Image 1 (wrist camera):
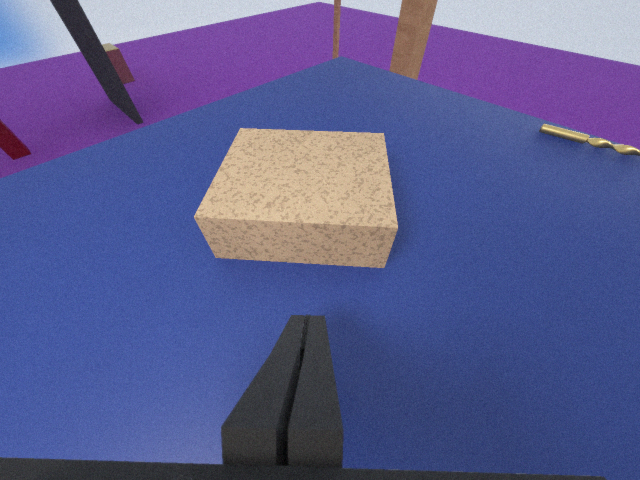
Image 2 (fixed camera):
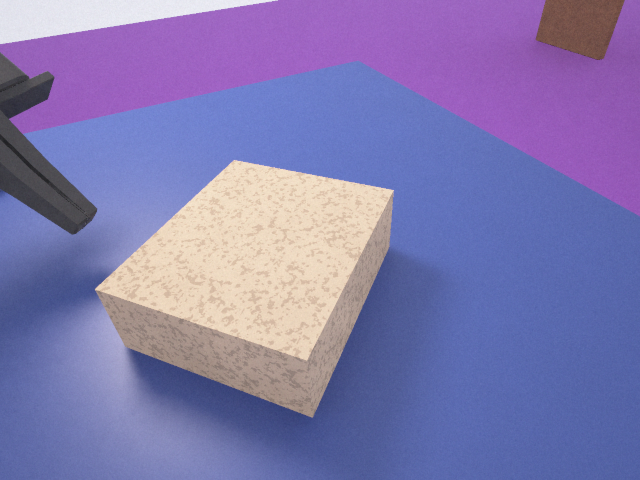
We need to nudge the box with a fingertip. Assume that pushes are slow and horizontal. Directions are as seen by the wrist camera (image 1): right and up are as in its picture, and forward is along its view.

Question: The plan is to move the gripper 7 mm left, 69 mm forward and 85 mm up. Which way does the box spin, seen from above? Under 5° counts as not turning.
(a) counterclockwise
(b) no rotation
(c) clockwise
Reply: b

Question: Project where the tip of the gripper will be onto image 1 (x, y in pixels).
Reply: (302, 186)

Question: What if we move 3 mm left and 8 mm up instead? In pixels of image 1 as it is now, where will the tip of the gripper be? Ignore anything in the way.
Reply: (301, 310)

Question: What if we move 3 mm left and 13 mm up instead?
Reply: (301, 300)

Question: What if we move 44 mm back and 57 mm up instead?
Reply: (302, 198)

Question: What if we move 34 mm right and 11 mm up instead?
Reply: (375, 305)

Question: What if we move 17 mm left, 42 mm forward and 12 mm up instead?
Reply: (286, 287)

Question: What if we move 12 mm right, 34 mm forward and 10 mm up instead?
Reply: (329, 293)

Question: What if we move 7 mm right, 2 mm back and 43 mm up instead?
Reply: (322, 241)
